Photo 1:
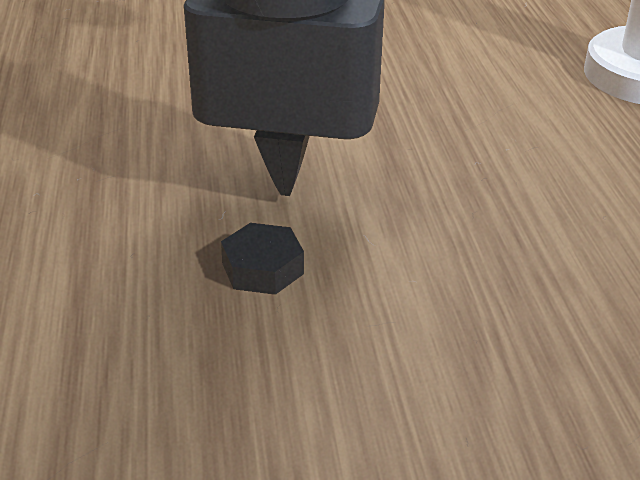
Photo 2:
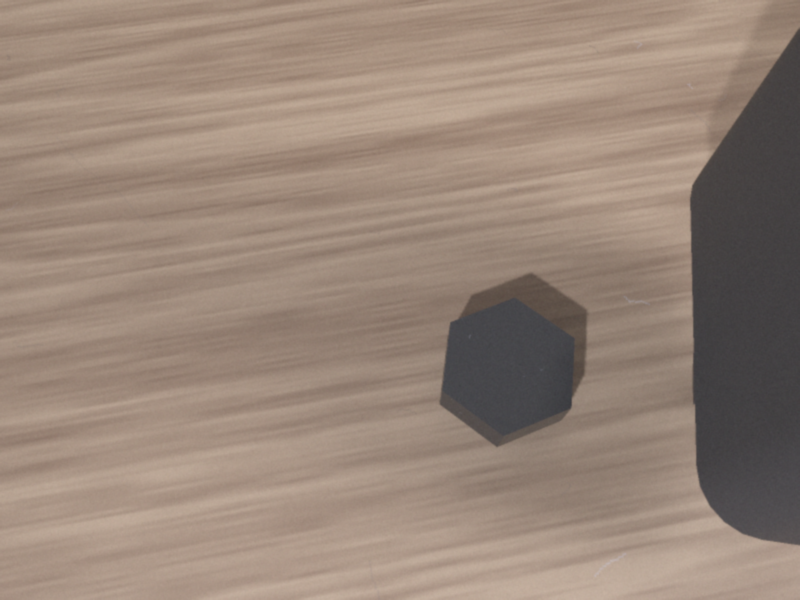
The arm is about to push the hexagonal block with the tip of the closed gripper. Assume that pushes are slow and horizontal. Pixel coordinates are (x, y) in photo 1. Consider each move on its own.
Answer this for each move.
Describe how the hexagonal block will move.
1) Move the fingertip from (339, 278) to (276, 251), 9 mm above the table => It slides, and turns counterclockwise by about 25° (seen from above).
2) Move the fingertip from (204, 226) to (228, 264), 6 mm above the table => It slides, and turns counterclockwise by about 30° (seen from above).
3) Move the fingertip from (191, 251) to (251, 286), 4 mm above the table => It slides, and turns counterclockwise by about 45° (seen from above).
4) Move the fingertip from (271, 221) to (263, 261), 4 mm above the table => It slides along with almost no turn.
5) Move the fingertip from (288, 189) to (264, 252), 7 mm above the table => It slides along with almost no turn.
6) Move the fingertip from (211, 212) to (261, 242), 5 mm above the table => It slides, and turns clockwise by about 10° (seen from above).
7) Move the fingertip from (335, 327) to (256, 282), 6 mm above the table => It slides, and turns clockwise by about 25° (seen from above).
